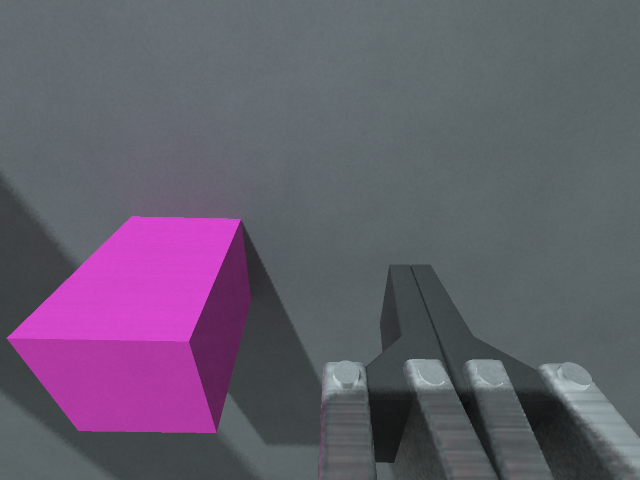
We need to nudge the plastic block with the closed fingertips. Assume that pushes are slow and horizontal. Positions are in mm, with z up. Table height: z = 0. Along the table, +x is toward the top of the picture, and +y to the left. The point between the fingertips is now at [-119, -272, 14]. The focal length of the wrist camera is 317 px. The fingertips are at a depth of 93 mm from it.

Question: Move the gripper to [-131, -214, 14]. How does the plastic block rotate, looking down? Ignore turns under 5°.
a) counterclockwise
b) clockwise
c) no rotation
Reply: b

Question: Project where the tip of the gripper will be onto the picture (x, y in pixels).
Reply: [211, 325]

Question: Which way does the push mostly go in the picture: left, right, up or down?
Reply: left

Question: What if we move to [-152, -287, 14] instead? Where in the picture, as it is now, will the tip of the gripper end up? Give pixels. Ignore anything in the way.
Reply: [431, 365]

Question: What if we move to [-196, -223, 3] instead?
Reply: [265, 402]
